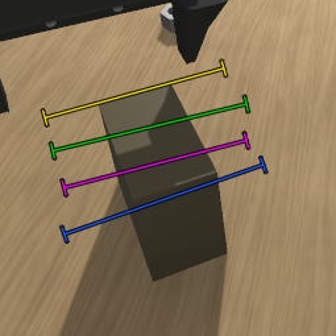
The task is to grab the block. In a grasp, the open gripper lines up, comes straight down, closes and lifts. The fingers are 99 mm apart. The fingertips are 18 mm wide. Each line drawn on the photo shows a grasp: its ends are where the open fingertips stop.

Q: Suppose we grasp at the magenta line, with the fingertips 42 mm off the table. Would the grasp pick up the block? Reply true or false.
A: true
